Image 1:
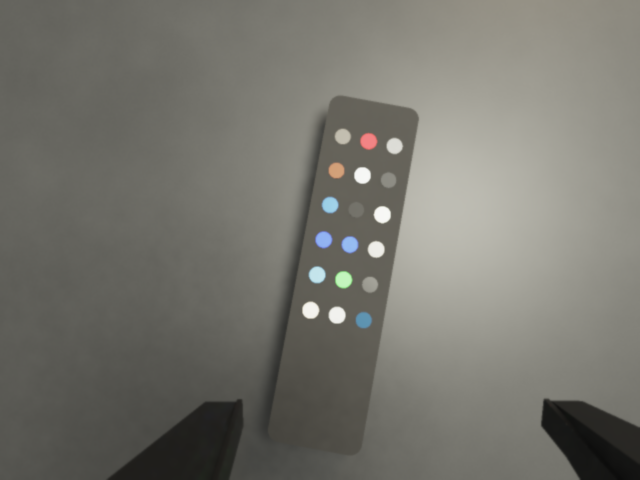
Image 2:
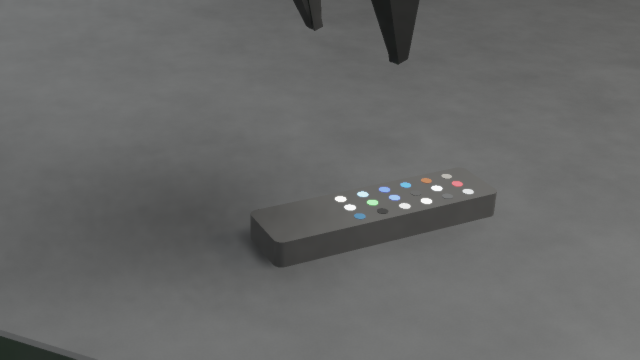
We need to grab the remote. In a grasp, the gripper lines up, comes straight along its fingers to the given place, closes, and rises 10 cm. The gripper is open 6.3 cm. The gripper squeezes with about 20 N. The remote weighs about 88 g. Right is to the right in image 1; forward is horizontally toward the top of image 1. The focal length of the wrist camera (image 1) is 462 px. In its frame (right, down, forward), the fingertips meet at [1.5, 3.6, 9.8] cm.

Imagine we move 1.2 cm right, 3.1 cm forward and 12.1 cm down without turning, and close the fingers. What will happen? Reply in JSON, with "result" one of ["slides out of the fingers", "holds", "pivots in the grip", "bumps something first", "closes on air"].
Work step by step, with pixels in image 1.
Open fingertips: [311, 267] and [443, 267]
Their height above the table: 0.4 cm
Way in: a finger hits the remote at [310, 281].
Answer: {"result": "bumps something first"}
